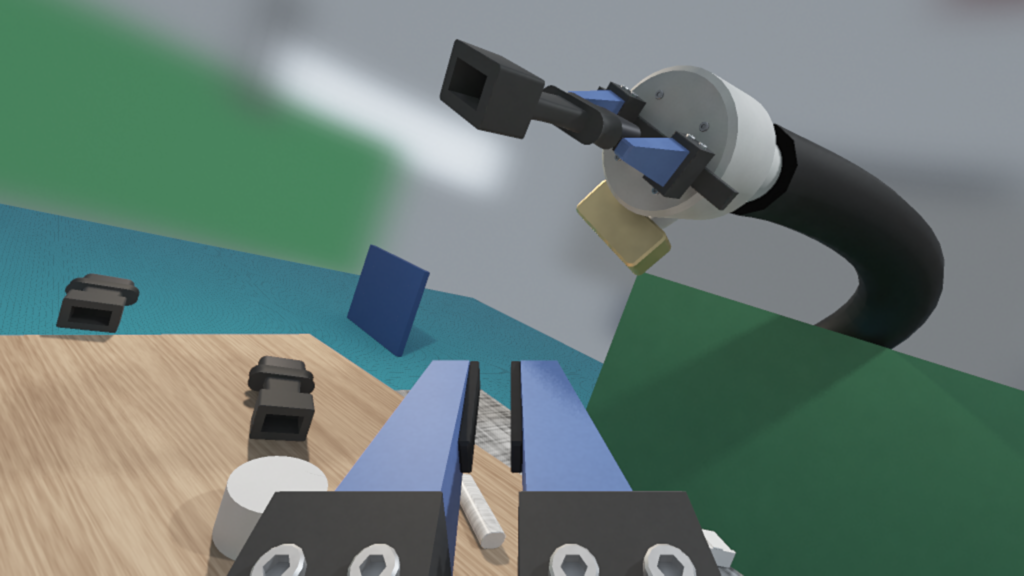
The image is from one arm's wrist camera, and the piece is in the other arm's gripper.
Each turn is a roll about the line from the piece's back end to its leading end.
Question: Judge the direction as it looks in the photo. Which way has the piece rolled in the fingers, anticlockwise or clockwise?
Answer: anticlockwise
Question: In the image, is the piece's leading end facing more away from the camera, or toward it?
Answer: toward
